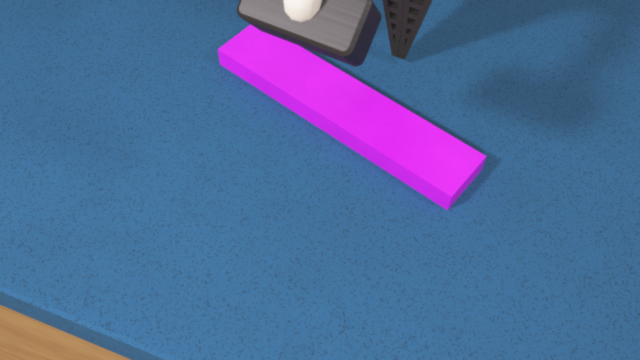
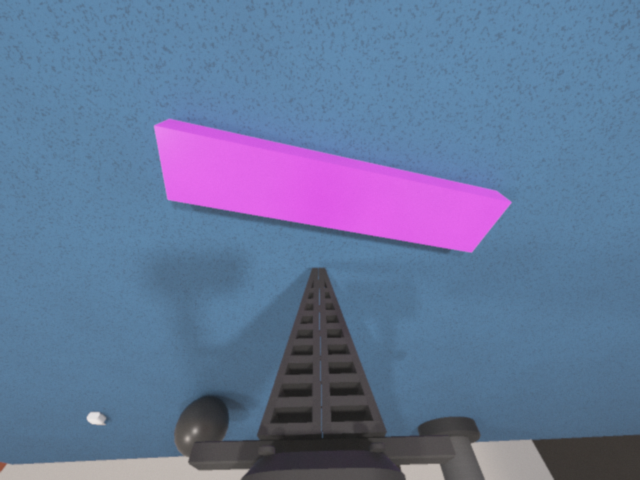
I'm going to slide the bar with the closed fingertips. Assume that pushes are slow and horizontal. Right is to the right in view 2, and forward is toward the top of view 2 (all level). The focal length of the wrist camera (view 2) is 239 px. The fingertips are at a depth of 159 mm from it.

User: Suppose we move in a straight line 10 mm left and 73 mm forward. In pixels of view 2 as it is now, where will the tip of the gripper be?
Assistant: (297, 160)

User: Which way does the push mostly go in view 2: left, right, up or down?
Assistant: up

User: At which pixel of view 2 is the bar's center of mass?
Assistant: (341, 195)

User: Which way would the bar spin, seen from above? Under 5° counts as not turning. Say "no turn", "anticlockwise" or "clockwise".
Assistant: clockwise
